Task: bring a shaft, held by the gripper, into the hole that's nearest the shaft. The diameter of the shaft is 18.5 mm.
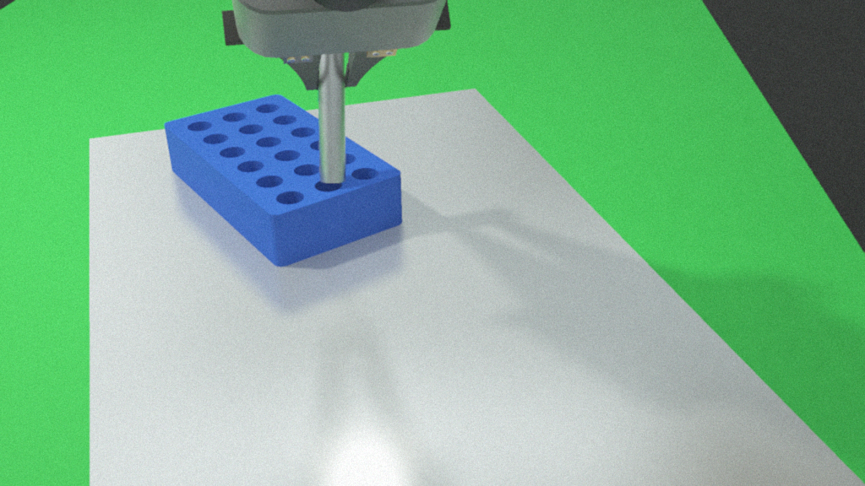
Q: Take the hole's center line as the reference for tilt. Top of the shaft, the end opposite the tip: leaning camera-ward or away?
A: Away
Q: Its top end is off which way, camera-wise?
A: Away from the camera.
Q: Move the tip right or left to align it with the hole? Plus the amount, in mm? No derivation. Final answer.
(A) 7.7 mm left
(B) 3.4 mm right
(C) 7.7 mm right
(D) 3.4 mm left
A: D
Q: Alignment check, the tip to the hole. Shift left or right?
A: Left
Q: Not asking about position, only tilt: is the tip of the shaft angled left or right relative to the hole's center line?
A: Left
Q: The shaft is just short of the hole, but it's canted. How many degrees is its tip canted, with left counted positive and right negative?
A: +3°
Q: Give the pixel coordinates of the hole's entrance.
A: (328, 185)
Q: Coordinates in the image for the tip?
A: (332, 180)
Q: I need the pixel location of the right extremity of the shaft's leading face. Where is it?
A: (345, 180)
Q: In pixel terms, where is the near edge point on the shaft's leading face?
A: (333, 183)
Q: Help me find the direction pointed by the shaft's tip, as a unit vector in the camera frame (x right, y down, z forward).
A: [-0.02, 0.96, 0.28]
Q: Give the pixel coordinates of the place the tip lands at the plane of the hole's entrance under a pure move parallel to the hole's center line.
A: (333, 183)
